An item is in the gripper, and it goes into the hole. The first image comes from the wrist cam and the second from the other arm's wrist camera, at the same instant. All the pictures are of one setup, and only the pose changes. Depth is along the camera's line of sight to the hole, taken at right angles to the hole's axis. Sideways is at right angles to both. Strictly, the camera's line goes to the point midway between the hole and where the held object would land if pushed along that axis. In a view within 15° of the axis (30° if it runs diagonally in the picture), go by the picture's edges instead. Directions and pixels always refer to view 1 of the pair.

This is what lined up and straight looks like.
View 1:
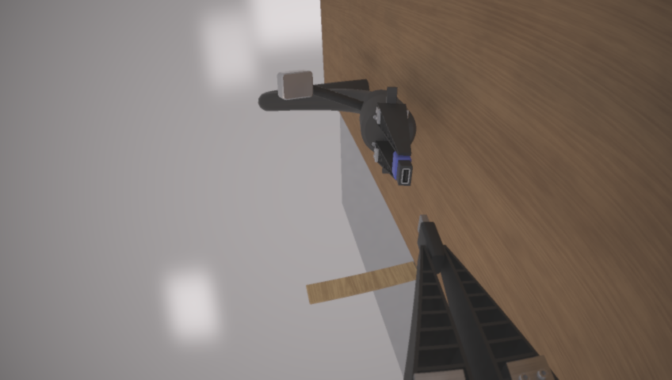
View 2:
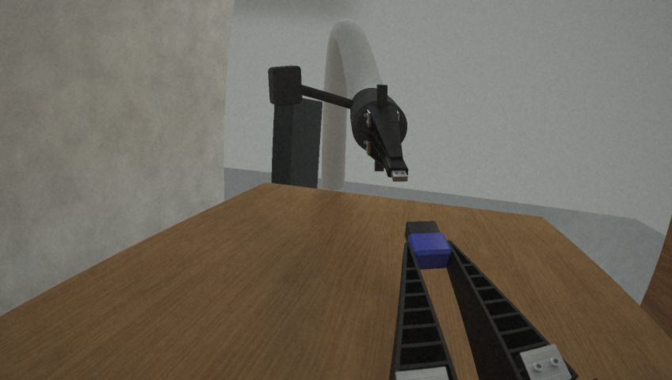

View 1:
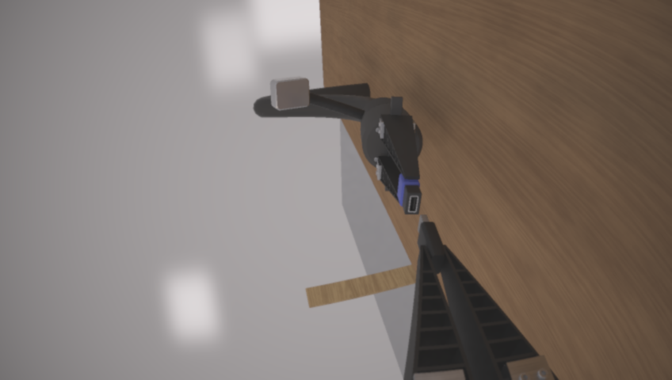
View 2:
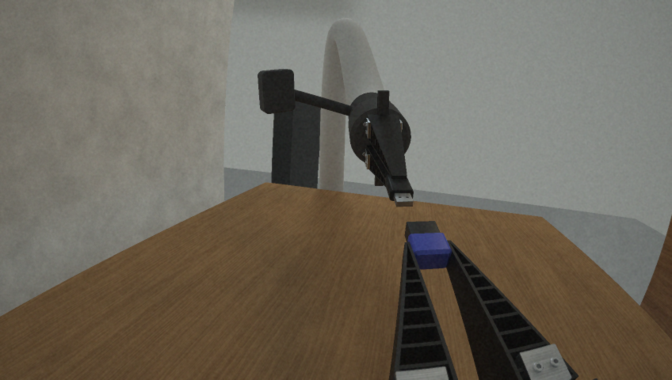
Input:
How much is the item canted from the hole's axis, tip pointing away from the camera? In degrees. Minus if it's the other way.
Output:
0
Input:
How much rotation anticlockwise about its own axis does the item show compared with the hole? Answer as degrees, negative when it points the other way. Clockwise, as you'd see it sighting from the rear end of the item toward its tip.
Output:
0
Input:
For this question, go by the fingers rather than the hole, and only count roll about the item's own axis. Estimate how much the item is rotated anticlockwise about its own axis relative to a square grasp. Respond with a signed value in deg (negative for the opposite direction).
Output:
0
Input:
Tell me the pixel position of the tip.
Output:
(422, 222)
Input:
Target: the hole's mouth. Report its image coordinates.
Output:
(413, 204)

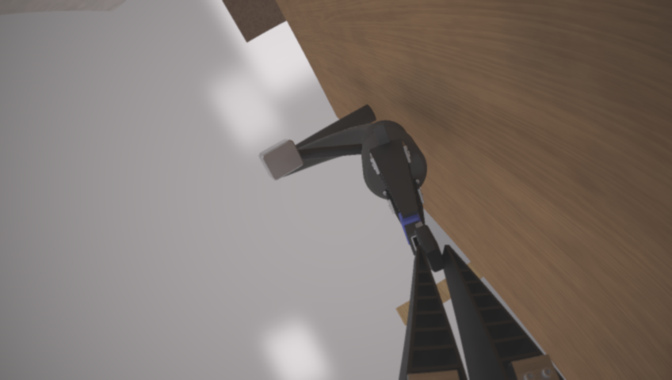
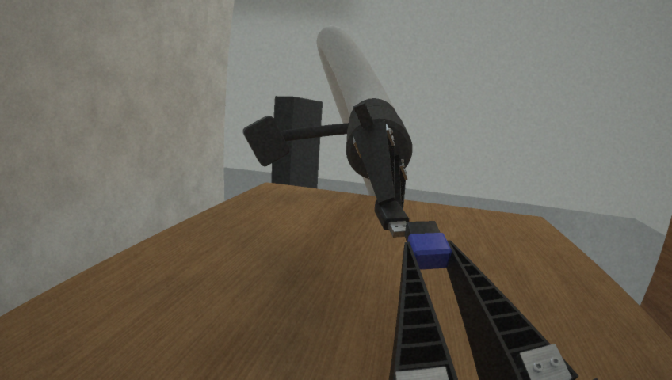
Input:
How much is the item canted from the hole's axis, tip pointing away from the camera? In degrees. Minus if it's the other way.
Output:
9
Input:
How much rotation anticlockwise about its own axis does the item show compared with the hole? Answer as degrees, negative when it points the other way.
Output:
3
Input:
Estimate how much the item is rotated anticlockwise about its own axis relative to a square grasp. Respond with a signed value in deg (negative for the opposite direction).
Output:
27
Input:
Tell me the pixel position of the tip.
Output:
(421, 230)
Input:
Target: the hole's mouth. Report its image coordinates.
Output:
(418, 243)

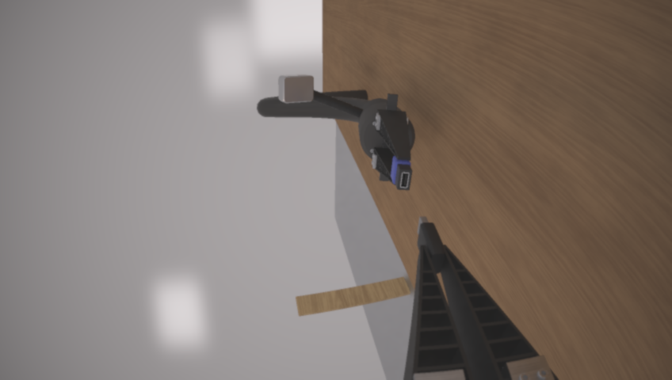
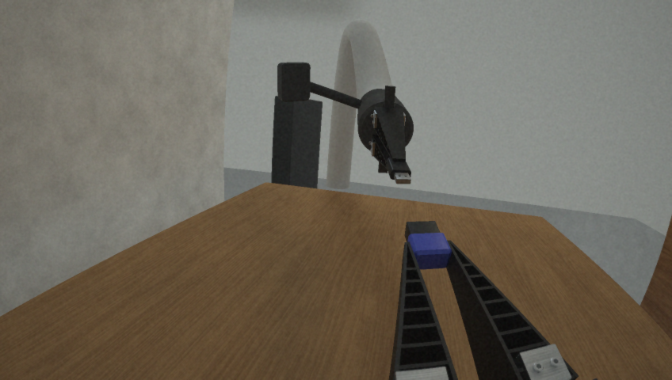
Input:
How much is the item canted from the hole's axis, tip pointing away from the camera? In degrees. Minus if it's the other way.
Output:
1
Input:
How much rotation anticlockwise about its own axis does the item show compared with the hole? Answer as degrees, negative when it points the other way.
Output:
2
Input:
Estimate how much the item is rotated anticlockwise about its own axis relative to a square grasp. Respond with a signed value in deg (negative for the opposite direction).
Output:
0
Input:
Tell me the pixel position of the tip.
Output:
(421, 224)
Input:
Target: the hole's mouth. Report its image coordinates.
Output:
(404, 180)
